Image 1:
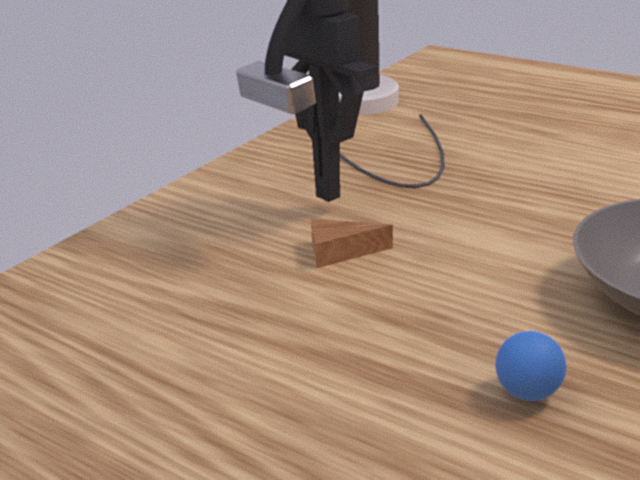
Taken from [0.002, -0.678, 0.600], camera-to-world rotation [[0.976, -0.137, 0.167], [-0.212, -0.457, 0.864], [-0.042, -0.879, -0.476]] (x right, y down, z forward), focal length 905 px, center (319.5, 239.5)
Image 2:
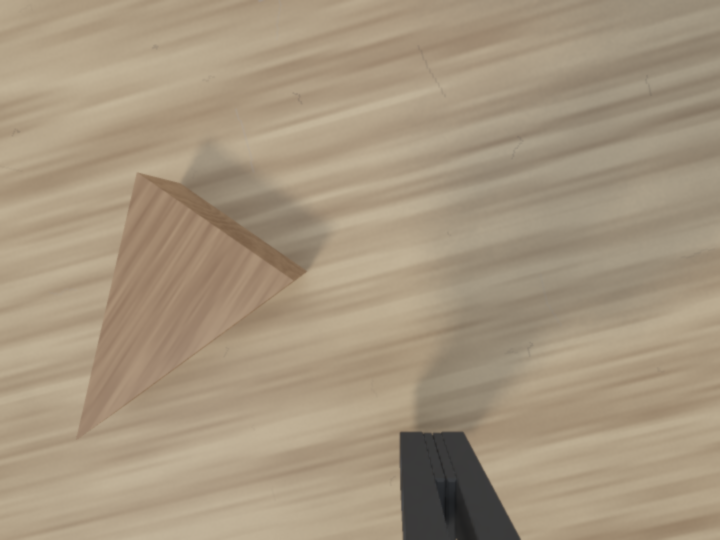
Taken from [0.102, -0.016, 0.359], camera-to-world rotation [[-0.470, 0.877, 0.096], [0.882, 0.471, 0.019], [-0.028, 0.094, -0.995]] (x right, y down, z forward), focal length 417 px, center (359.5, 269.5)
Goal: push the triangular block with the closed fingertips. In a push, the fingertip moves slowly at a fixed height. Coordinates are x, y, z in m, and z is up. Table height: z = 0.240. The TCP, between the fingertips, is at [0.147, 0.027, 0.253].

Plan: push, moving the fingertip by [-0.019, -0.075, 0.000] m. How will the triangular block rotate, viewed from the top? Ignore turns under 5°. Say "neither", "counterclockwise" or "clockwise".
counterclockwise
